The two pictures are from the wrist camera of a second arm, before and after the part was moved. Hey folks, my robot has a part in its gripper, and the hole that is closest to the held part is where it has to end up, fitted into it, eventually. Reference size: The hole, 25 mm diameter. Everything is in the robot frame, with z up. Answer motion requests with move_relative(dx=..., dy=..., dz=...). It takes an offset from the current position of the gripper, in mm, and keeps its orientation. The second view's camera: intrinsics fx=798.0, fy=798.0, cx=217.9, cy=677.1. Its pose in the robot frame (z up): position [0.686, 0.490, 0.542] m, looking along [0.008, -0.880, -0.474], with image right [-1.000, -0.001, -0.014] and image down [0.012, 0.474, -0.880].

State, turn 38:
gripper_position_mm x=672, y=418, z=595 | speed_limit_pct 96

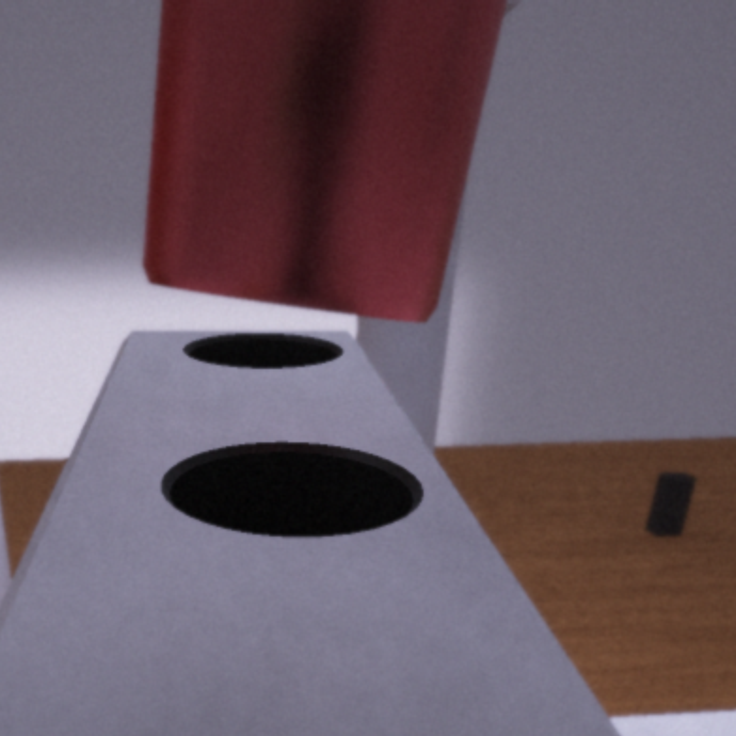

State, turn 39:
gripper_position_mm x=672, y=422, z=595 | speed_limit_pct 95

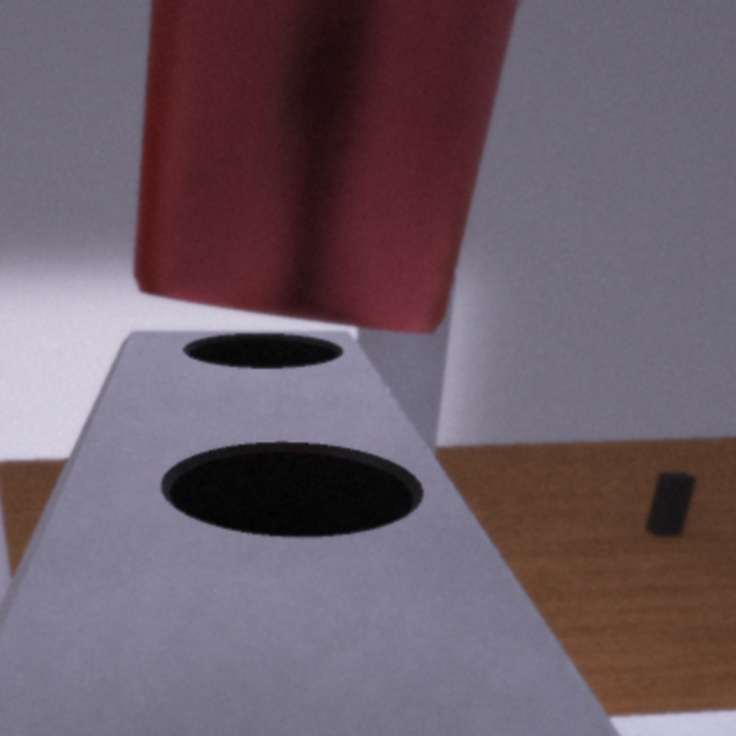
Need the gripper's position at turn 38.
x=672, y=418, z=595
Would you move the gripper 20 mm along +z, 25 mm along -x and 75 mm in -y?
move_relative(dx=-25, dy=-75, dz=20)
